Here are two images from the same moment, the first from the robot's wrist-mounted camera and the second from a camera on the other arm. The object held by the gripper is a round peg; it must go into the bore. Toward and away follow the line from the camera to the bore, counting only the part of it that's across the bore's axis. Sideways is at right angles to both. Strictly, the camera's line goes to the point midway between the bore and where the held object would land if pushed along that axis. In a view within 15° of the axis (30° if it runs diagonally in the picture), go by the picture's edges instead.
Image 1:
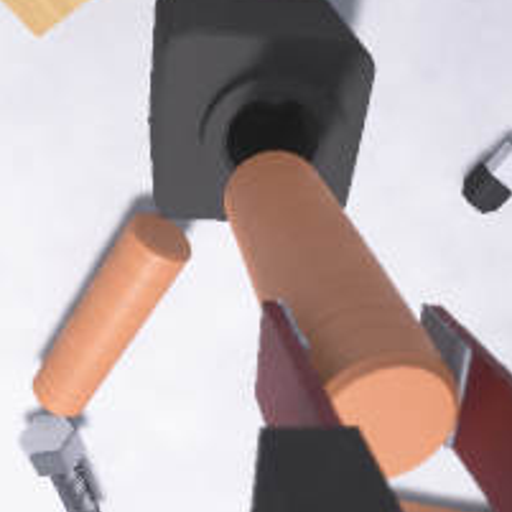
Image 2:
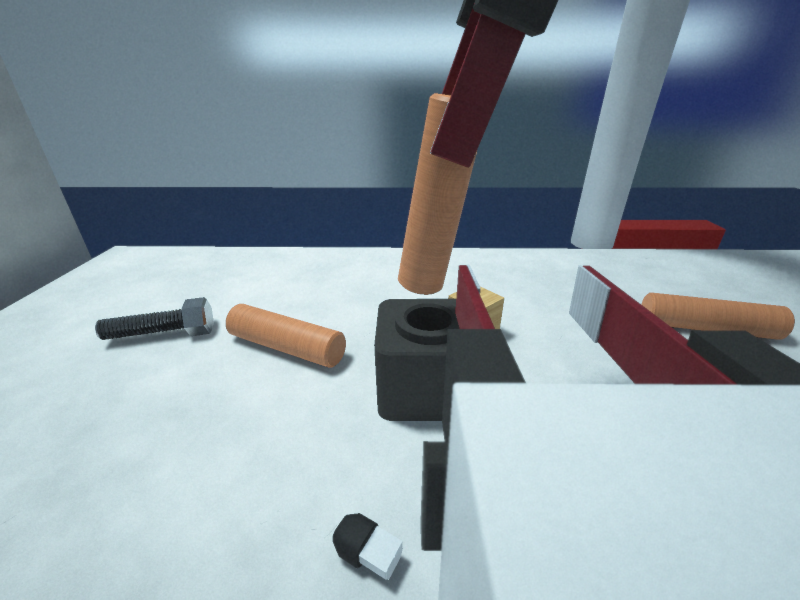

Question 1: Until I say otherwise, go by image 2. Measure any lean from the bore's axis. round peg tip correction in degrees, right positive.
10

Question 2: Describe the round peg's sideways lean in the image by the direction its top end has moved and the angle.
Right, 10°

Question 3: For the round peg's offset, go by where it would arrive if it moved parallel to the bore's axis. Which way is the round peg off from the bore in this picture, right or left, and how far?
Left, 7.1 mm

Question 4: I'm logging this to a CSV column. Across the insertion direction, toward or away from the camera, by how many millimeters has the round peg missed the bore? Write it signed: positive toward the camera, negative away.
-3.1

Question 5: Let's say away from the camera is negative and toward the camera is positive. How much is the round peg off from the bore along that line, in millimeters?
-3.1 mm
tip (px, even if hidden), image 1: (272, 196)
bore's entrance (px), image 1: (274, 143)
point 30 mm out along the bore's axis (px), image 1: (290, 188)
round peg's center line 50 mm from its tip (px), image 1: (311, 269)
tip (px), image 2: (419, 284)
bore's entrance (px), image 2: (429, 316)
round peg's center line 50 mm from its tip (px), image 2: (434, 213)
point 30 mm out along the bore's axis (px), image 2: (430, 278)
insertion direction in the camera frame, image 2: [0.01, 0.86, 0.50]
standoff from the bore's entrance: 23.6 mm
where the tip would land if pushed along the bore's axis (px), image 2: (419, 313)
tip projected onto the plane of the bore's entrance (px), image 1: (261, 160)
